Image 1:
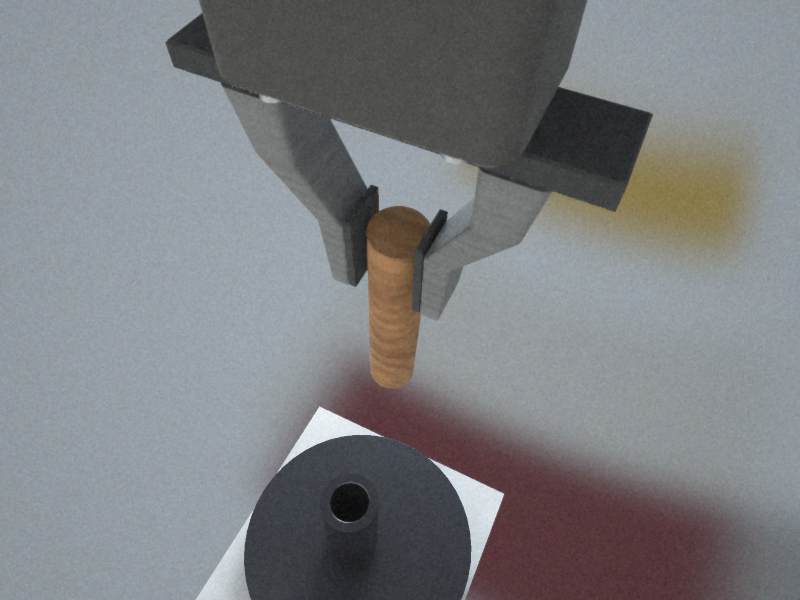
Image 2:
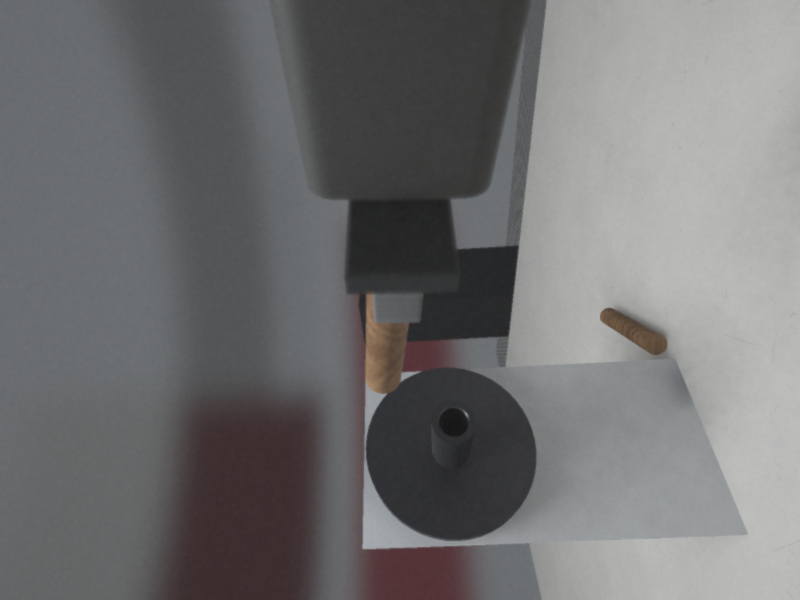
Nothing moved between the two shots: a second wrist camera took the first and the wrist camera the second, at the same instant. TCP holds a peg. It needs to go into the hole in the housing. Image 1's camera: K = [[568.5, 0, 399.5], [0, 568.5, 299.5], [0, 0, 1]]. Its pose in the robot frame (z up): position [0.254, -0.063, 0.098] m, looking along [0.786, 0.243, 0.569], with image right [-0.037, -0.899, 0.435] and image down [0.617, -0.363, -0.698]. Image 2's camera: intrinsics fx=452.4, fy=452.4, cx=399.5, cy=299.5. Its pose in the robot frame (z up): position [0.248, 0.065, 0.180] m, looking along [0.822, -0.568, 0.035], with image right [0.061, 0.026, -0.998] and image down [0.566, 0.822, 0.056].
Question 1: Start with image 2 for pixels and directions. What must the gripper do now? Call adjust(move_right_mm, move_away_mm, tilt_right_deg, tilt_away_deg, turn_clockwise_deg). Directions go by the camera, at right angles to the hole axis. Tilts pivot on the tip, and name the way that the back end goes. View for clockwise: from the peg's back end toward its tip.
adjust(32.8, -1.2, -7, -3, 0)

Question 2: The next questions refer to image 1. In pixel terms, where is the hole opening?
(349, 501)

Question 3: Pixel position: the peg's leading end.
(392, 368)

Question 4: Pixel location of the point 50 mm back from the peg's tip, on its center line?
(395, 298)

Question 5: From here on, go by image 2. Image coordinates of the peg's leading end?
(383, 377)

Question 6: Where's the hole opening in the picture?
(453, 421)

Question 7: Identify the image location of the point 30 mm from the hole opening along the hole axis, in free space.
(456, 400)

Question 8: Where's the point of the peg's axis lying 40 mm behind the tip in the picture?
(387, 325)

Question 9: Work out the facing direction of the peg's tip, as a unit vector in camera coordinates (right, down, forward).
[-0.07, 0.62, 0.79]

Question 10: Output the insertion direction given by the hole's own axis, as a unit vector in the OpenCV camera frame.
[0.06, 0.57, 0.82]

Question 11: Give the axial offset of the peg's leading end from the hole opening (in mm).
56.5 mm

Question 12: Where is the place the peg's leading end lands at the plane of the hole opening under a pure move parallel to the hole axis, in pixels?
(392, 422)

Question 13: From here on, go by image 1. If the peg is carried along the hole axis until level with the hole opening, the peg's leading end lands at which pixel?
(388, 435)

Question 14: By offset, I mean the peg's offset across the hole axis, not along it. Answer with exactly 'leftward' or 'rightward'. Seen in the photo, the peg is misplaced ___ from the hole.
rightward

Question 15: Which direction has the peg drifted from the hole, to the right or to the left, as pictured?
It has drifted to the right.
